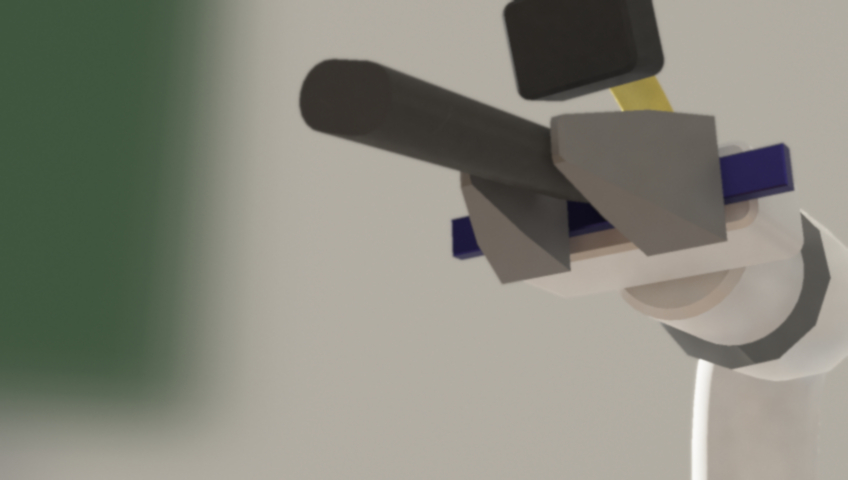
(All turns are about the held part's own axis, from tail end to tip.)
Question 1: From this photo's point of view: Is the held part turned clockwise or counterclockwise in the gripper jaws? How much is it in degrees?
18° clockwise
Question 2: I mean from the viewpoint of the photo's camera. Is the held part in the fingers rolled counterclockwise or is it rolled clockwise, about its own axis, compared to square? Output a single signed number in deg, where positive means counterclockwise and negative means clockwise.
-18
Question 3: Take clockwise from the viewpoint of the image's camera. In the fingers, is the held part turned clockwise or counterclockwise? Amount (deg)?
18° clockwise
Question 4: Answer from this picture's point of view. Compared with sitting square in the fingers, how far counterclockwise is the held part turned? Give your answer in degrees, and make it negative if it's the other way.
-18
